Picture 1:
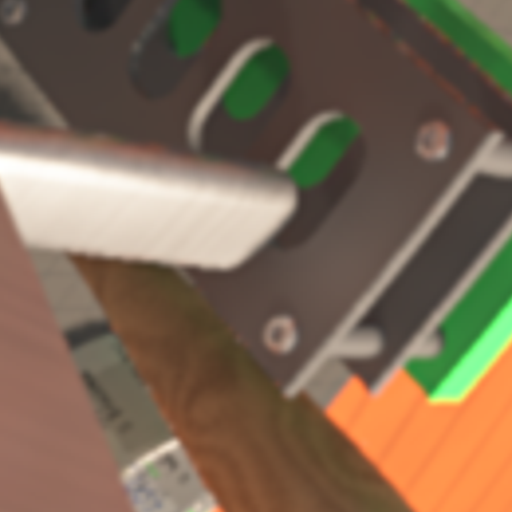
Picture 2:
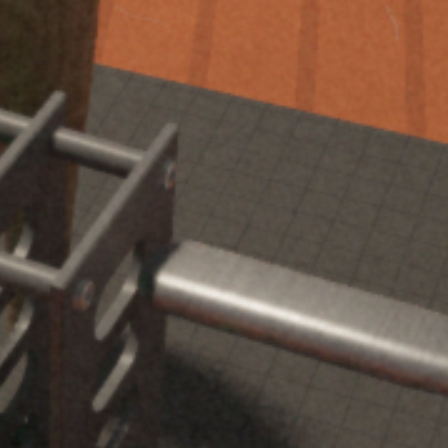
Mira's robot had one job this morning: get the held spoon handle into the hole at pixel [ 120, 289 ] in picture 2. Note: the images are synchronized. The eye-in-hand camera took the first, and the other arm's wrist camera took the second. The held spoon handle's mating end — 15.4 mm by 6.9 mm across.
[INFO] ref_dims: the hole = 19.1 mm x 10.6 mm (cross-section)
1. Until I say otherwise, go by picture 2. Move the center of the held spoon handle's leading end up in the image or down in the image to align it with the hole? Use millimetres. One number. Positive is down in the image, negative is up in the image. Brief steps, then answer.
Leading end at (148, 267), hole at (120, 289)
Gap along the axis ≈ 1.7 mm
Pushed straight in, it lands at (138, 264)
Its miss has a component of 28.7 px up in the image
Scale that way ≈ 6.51 px/mm
Offset = 28.7 / 6.51 = 4.4 mm
Answer: 4.4

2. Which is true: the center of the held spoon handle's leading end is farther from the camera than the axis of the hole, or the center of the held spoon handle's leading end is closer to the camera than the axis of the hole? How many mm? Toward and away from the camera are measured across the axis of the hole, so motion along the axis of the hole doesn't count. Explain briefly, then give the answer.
Picture 2: leading end at (148, 267), hole at (120, 289)
Picture 1: leading end at (268, 219), hole at (309, 181)
Let g be the gap along the axis, d the offset away from picture 2's camera, and s the offset downward in picture 2
s ≈ -4.4 mm
In picture 2 it looks 3.1 mm out along the axis: 0.96 g + 0.29 d = 3.1
In picture 1 it looks 4.0 mm out along the axis: 0.58 g + 0.78 d + 0.22 s = 4.0
Solving: g = 1.7 mm, d = 5.1 mm
Answer: 5.1 mm farther

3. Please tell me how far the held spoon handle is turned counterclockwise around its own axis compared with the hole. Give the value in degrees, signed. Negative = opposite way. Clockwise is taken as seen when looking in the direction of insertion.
-7
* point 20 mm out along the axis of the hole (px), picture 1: (209, 163)
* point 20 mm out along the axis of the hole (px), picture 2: (242, 328)
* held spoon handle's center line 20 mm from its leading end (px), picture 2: (269, 303)
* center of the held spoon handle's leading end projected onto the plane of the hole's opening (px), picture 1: (276, 220)

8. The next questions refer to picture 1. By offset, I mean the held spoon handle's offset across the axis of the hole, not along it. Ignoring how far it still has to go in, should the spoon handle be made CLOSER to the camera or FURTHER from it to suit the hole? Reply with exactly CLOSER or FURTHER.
CLOSER

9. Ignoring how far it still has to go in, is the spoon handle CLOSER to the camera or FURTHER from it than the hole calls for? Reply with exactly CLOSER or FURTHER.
FURTHER
